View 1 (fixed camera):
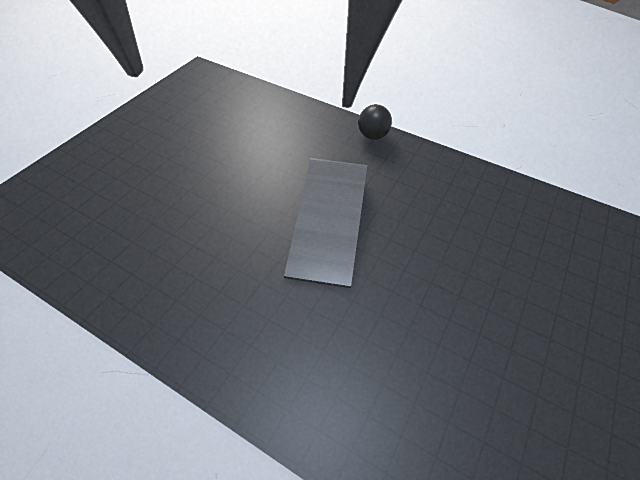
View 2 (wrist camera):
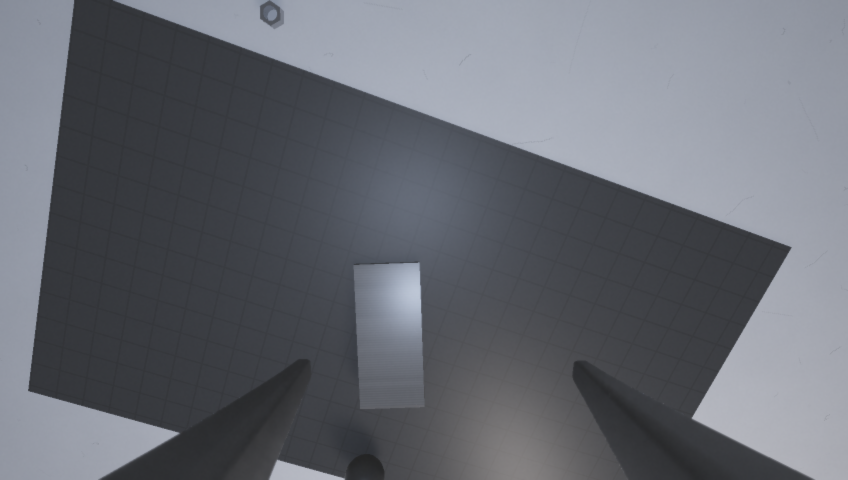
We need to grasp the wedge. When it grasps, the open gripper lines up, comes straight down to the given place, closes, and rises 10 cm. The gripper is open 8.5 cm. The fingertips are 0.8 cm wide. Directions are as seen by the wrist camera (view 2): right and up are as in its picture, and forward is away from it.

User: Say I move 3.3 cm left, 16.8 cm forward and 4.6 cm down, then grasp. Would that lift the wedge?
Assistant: Yes.

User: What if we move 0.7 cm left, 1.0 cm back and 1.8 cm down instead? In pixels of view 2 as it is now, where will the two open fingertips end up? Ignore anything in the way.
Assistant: (276, 440) and (561, 441)

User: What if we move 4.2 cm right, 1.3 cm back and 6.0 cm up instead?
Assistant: (441, 176) and (735, 179)

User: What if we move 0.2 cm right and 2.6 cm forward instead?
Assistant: (336, 344) and (551, 346)

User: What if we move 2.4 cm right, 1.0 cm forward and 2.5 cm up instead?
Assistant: (387, 285) and (628, 287)

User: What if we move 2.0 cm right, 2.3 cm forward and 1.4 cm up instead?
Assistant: (379, 311) and (599, 312)

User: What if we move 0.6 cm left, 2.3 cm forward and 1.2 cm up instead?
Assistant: (313, 316) and (533, 317)
